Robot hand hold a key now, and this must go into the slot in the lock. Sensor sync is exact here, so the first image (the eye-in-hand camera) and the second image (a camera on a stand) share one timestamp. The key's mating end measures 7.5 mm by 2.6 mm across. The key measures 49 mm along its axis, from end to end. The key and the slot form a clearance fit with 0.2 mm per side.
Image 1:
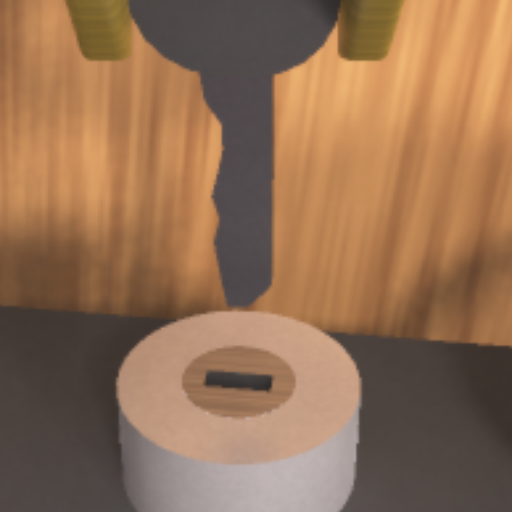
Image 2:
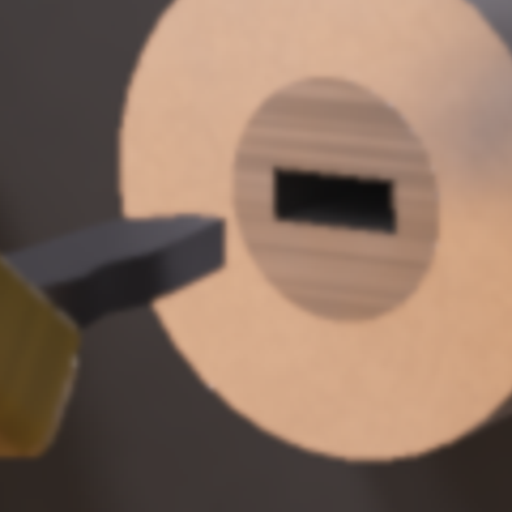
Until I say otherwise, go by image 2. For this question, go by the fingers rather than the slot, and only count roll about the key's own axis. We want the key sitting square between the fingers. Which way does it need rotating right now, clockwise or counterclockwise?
It needs rotating counterclockwise, by 7.8°.

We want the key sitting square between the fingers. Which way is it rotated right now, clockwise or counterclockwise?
Right now it's rotated clockwise, by 7.8°.

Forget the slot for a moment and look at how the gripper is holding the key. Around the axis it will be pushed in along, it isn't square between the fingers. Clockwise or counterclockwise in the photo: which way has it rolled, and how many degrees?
clockwise, 7.8 degrees
